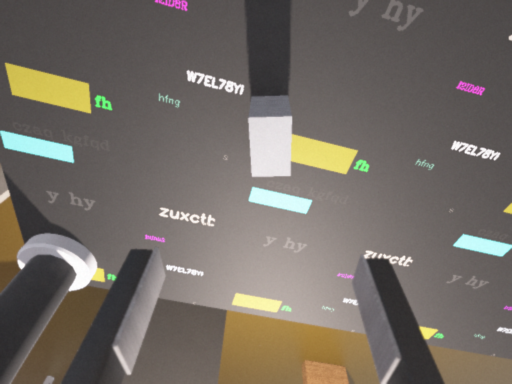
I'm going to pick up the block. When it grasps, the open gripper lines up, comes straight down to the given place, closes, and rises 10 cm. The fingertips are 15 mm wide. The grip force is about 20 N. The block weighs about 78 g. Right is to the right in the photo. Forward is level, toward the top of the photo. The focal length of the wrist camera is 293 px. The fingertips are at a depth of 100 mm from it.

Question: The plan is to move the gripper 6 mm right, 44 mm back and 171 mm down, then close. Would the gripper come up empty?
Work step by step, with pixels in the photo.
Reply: Open fingertips: [233, 150] and [306, 152]
Their height above the table: 24 mm
Way in: clear.
The fingers overlap it by 28 mm from their tips.
Width at the pads: 32 mm
Once gripped, the pads press on it head-on.
Weight: about 78 g
Center of mass: [270, 135], 17 mm horizontally from the middle of where it's gripped
The pads can hold that.
Answer: No
